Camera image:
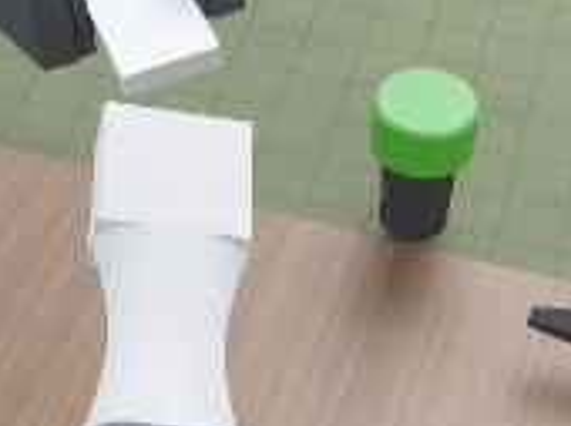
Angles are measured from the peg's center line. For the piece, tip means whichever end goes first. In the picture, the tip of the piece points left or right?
right
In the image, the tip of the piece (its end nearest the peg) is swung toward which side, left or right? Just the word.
right
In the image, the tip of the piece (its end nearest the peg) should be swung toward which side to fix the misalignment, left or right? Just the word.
left
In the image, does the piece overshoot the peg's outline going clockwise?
Yes.
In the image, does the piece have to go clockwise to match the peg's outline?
No.
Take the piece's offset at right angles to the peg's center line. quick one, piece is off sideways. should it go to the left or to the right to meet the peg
to the right
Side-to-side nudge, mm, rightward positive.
2.8 mm
